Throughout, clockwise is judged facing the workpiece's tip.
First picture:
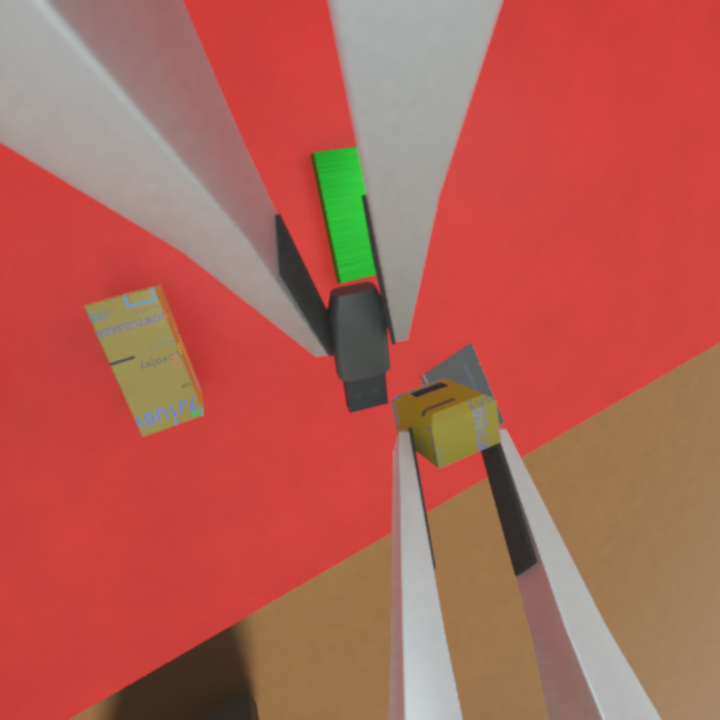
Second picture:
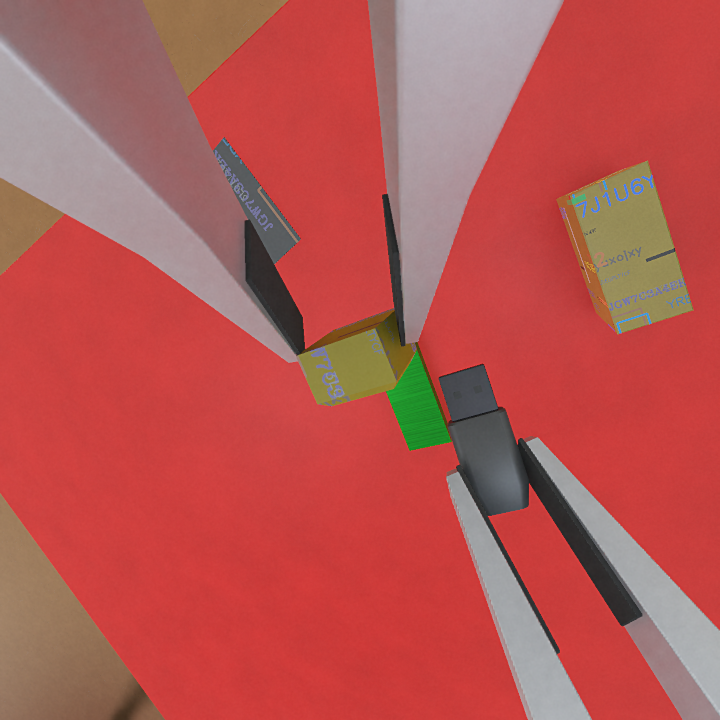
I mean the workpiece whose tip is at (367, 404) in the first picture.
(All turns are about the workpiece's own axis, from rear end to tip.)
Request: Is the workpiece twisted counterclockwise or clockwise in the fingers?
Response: clockwise
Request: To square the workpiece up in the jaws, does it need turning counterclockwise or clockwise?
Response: counterclockwise
